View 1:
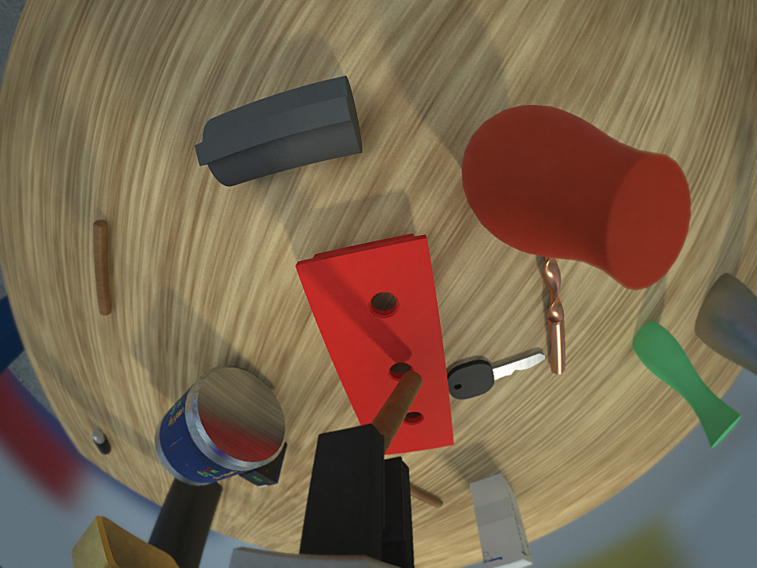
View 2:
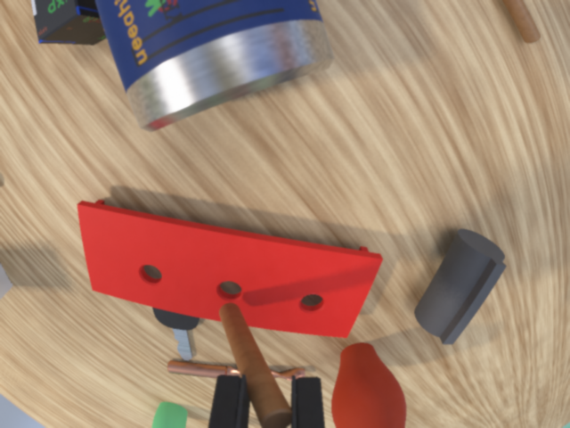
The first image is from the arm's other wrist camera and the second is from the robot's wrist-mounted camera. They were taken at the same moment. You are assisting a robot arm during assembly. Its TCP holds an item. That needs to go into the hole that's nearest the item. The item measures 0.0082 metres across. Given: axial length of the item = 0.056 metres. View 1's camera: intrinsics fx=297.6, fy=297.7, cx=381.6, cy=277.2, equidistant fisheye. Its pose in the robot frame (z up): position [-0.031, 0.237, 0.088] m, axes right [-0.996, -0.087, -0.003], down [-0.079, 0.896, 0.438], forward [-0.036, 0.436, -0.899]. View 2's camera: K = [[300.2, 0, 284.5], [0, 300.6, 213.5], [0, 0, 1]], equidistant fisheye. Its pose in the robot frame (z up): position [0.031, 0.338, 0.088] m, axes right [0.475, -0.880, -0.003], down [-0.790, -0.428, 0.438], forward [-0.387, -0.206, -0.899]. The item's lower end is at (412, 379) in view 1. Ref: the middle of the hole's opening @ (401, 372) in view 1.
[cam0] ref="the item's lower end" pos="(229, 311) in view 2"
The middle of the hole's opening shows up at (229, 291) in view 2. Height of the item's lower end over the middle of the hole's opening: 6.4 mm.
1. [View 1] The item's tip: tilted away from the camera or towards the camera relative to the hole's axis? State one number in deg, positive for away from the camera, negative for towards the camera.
16
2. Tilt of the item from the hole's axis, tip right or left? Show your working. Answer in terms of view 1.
Tip at (412, 379)
30 mm back along its center line: (384, 426)
If it were straight, that would be at (419, 445)
The difference has a component of 33.2 px left
At about 3.27 px/mm, that's 33.2 / 3.27 = 10.2 mm
Its tail end leans asin(10.2 / 30) = 20° that way, so its tip points right
Answer: Right
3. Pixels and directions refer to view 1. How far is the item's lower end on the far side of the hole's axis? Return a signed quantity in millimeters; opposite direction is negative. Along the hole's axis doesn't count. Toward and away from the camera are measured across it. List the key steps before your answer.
View 1: tip at (412, 379), hole at (401, 372)
View 2: tip at (229, 311), hole at (229, 291)
Let g be the gap along the axis, d the offset away from view 1's camera, and s the offset to the right in view 1
s ≈ 4.4 mm
In view 1 it looks 3.2 mm out along the axis: 0.7 g + 0.72 d - 0.02 s = 3.2
In view 2 it looks 1.5 mm across the axis (right is positive): -1.0 d - 0.02 s = 1.5
Solving: g = 6.3 mm, d = -1.6 mm
Answer: -1.6
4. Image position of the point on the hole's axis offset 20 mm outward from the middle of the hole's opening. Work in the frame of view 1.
(403, 410)
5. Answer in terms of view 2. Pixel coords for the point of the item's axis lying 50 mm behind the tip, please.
(269, 404)
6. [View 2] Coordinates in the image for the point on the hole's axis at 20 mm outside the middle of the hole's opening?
(221, 329)
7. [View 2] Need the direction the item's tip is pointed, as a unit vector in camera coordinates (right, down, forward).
[-0.35, -0.17, 0.92]
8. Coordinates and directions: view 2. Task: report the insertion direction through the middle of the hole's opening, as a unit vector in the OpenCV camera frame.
[0.00, -0.44, 0.90]
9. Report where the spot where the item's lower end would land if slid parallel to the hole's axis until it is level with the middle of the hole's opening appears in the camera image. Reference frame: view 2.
(231, 300)
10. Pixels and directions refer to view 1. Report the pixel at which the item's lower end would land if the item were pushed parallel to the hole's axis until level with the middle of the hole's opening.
(411, 368)
